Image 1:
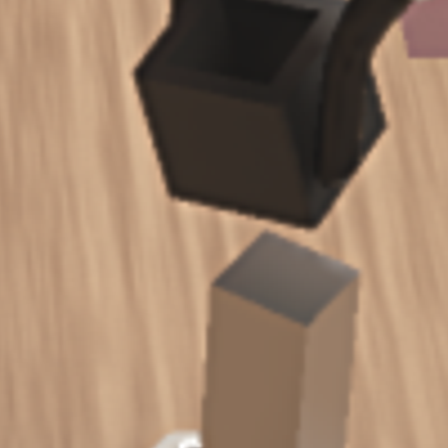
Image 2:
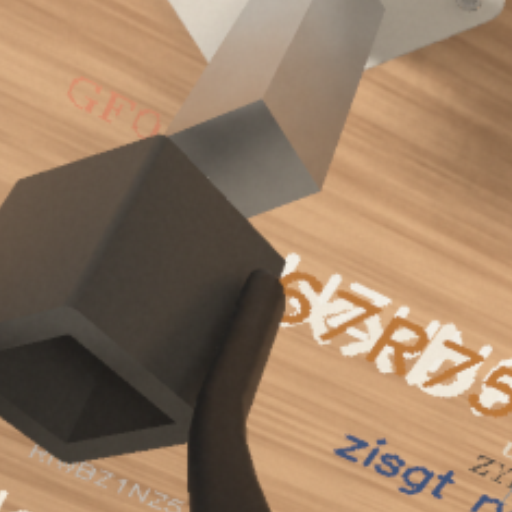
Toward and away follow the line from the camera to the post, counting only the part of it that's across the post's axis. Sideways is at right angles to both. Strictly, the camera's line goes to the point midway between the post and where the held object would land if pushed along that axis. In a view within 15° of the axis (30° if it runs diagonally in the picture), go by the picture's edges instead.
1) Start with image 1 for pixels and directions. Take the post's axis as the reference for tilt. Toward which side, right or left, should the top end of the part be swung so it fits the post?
right

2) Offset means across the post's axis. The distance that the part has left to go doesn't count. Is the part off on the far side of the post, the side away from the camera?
Yes

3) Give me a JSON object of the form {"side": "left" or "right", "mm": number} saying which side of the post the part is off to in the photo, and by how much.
{"side": "left", "mm": 2.0}

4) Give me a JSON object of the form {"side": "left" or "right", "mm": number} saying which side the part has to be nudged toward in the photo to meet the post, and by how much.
{"side": "right", "mm": 2.0}

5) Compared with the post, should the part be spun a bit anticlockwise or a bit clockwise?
clockwise

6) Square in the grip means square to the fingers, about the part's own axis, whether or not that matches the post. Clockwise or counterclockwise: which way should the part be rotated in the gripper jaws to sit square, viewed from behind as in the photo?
Clockwise

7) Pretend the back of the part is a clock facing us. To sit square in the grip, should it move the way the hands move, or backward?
It should move the way the hands move, 28°.

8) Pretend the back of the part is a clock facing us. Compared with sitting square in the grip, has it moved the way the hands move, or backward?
It has moved backward, 28°.
